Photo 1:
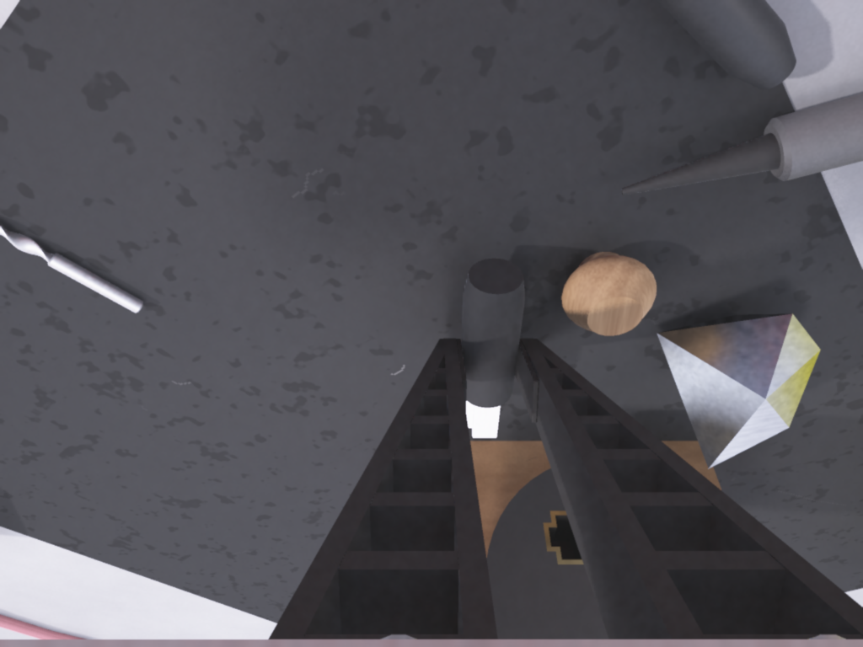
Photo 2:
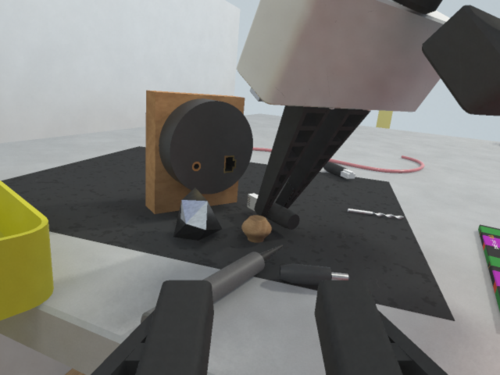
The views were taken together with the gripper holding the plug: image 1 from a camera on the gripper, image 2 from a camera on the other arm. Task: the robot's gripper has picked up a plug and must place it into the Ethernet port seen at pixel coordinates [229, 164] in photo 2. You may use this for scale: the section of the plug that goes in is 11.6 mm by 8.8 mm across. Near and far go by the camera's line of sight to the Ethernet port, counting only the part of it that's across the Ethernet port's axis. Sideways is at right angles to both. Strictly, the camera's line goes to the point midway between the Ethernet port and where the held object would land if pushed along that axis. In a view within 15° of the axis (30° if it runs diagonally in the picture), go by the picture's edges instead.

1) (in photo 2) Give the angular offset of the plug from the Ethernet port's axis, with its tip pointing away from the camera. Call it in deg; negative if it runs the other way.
0
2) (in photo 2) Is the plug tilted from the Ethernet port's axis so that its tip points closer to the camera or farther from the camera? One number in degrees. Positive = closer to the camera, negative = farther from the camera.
0
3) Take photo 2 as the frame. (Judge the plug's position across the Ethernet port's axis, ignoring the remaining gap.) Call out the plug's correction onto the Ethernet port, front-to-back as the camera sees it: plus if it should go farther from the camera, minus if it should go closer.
-33.0 mm
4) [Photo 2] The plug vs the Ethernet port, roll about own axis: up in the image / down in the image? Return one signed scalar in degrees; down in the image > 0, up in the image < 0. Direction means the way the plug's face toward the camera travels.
0
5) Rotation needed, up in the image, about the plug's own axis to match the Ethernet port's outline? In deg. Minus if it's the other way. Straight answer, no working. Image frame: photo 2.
0
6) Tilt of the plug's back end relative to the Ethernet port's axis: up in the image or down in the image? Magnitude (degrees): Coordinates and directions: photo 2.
Up, 1 deg
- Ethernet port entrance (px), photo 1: (571, 536)
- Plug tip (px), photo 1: (483, 420)
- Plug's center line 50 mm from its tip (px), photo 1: (494, 292)
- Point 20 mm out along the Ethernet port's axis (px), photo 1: (585, 497)
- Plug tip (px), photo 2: (250, 200)
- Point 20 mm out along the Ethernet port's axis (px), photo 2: (242, 170)
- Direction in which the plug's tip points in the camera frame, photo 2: [-0.58, -0.26, 0.77]
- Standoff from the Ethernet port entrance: 0.56 cm
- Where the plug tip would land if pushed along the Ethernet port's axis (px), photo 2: (246, 198)
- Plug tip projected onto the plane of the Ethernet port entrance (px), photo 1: (482, 432)
